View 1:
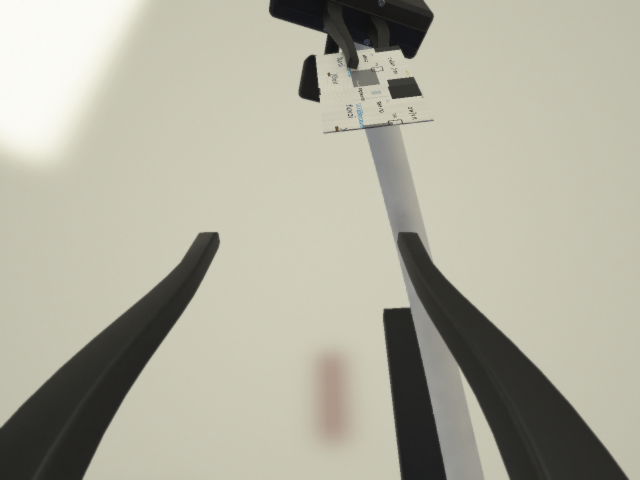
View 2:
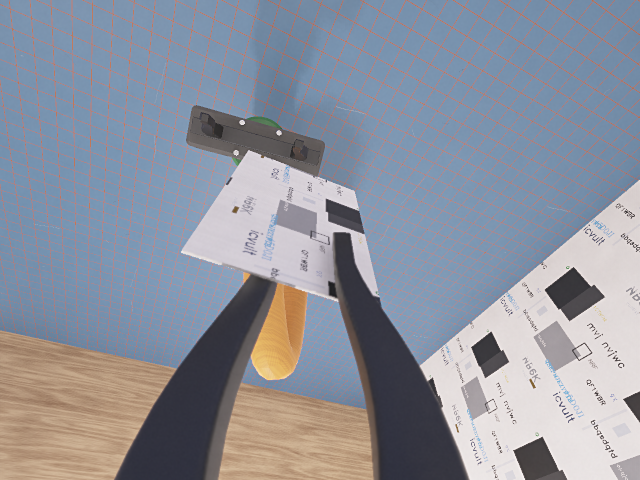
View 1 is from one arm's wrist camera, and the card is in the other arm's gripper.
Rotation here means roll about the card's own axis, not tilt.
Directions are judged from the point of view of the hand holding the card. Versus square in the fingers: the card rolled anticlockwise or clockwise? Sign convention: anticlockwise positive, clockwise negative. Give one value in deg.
-22
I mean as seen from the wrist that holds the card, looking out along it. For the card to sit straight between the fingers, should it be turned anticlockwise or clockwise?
Anticlockwise
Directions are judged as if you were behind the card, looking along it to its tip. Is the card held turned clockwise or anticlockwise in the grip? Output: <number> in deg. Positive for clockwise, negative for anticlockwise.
22
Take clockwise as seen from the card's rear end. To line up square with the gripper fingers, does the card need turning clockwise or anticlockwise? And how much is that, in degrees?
22° anticlockwise
